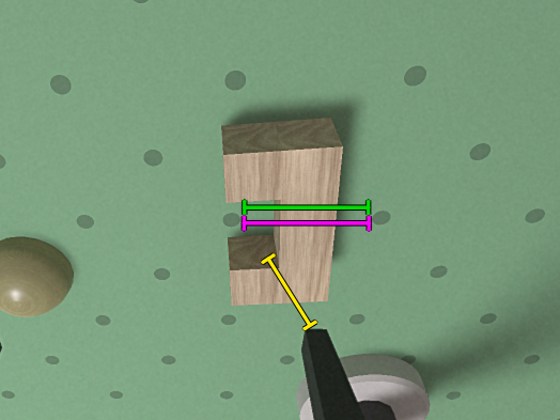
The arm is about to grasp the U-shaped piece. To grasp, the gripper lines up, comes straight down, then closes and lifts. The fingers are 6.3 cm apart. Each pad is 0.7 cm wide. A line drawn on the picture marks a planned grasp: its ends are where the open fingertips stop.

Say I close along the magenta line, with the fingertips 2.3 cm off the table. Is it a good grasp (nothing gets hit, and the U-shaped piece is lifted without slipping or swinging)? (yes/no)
yes
